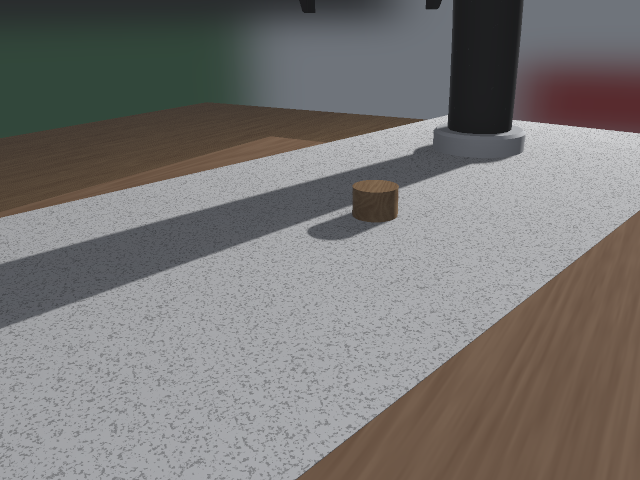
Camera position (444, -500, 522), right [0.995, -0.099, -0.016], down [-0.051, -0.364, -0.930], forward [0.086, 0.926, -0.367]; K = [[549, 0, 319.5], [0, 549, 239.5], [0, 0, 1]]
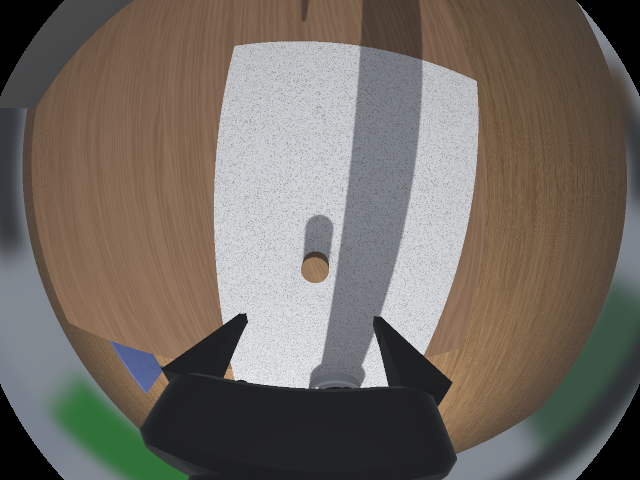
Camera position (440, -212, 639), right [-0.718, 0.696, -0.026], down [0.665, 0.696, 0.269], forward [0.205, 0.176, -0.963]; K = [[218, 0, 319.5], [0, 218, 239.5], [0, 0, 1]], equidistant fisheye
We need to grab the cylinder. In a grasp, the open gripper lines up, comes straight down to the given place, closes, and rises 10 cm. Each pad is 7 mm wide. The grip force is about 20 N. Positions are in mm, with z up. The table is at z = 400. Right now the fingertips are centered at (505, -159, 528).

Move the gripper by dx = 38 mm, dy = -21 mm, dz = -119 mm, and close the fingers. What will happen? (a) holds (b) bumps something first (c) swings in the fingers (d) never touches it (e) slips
b
